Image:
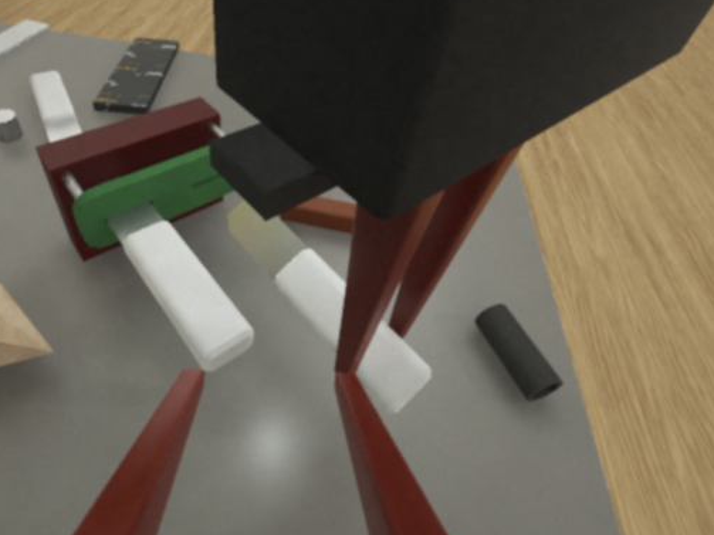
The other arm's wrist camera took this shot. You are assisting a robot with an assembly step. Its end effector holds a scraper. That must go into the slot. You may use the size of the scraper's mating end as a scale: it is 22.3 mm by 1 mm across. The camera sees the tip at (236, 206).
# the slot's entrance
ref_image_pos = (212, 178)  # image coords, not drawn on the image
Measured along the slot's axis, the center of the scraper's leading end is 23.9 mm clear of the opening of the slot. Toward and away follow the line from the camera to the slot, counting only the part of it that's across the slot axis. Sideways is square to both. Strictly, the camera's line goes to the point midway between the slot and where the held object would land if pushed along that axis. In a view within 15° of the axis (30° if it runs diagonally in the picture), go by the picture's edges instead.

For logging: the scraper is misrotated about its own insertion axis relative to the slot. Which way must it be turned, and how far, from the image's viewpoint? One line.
clockwise 30 degrees

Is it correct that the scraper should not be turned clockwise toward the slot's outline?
No

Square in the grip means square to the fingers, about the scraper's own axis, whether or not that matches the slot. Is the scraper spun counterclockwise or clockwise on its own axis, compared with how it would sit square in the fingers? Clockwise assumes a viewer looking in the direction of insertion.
counterclockwise

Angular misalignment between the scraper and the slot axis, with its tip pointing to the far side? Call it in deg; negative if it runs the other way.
-2

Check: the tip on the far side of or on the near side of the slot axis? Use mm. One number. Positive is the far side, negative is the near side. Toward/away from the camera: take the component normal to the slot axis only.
1.7

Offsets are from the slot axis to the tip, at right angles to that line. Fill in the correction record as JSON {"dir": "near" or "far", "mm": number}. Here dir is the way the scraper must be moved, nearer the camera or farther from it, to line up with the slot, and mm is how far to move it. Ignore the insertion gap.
{"dir": "near", "mm": 1.7}

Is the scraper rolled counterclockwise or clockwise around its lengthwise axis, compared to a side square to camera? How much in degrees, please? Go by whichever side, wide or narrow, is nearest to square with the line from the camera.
counterclockwise, 1 degree

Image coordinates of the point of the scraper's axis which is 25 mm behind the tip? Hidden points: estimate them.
(265, 237)

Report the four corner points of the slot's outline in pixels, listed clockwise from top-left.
(191, 184), (231, 168), (231, 173), (192, 189)

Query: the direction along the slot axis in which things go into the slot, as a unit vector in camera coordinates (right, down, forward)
[-0.61, -0.58, 0.54]

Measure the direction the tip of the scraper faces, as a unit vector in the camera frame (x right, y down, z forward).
[-0.62, -0.59, 0.52]

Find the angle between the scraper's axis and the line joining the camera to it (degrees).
54 degrees

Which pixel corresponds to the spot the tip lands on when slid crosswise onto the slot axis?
(236, 203)

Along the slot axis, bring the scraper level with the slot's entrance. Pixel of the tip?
(212, 181)

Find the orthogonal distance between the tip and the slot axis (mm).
1.9 mm
